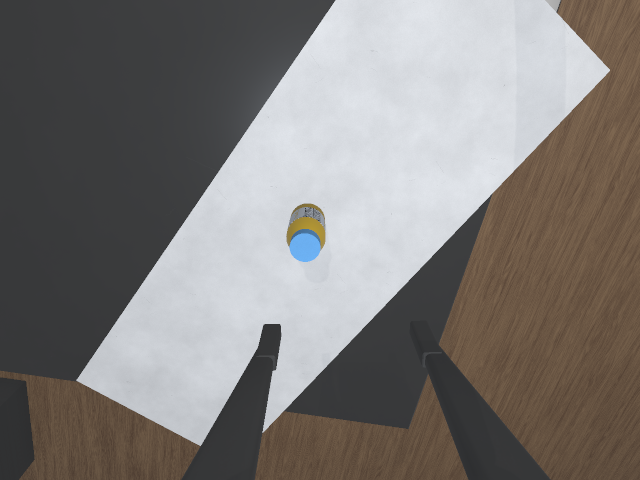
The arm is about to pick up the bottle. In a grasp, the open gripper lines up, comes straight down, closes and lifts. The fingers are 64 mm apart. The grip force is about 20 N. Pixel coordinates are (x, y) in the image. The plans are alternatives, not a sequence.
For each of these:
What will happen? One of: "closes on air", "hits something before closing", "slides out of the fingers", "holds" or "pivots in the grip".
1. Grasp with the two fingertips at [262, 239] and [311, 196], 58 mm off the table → closes on air
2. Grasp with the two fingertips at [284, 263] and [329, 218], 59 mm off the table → holds
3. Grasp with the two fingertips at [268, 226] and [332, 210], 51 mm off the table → slides out of the fingers
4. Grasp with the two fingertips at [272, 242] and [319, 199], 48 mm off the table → slides out of the fingers
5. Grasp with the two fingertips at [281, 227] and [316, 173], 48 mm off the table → closes on air
